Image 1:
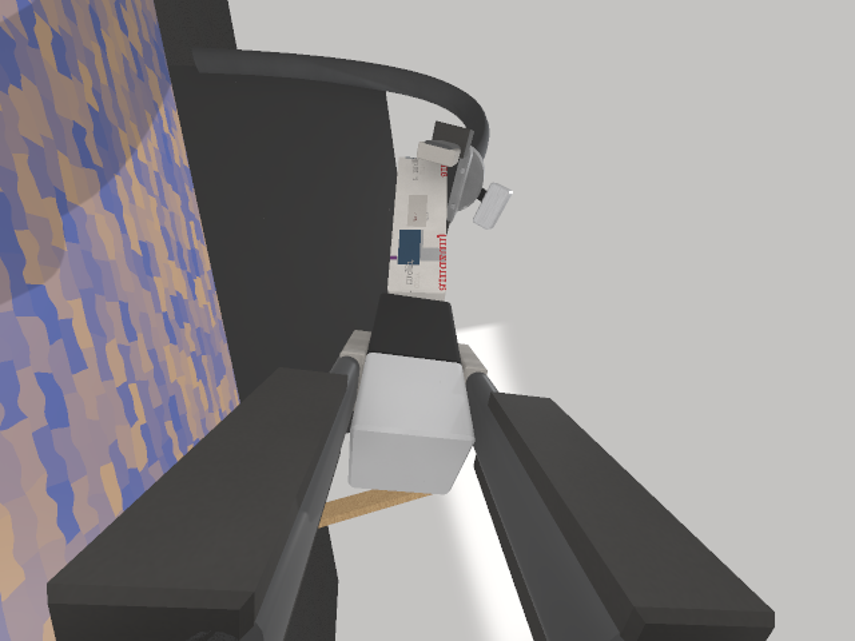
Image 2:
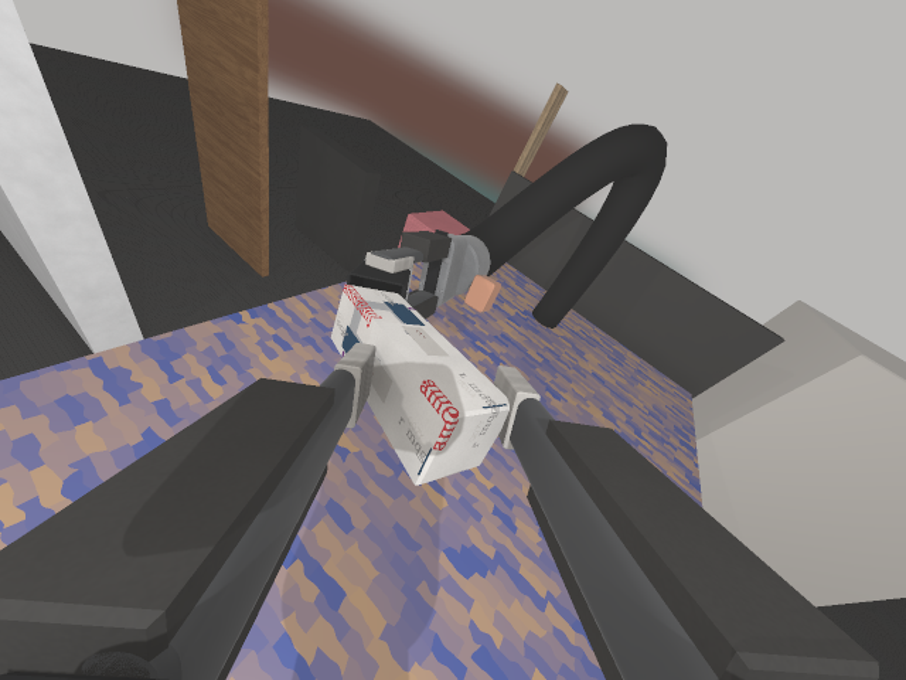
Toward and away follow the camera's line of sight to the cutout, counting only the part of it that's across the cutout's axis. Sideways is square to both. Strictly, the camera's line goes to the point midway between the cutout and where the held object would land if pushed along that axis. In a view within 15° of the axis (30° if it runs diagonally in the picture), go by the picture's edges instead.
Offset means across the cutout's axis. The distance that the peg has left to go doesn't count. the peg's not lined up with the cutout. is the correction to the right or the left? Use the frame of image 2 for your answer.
to the right

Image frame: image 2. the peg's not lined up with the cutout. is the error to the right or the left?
to the left

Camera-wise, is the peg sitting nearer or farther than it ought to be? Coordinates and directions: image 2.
nearer

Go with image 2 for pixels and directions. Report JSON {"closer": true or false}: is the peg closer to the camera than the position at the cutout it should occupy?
{"closer": true}

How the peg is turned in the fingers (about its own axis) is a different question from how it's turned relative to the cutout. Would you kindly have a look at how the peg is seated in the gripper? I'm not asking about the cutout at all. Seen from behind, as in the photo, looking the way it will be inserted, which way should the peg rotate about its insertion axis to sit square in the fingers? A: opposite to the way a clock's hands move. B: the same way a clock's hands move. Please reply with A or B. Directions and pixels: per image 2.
A

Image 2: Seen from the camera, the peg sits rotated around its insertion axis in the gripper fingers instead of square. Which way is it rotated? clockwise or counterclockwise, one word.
clockwise

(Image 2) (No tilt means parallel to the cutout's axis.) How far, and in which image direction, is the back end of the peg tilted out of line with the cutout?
32° to the right

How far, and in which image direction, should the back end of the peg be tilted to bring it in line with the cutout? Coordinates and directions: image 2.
32° to the left

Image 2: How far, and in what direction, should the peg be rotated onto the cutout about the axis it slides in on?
10 degrees counterclockwise

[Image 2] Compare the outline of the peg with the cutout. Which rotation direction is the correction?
Counterclockwise

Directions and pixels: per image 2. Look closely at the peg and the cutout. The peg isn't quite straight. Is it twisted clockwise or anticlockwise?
clockwise
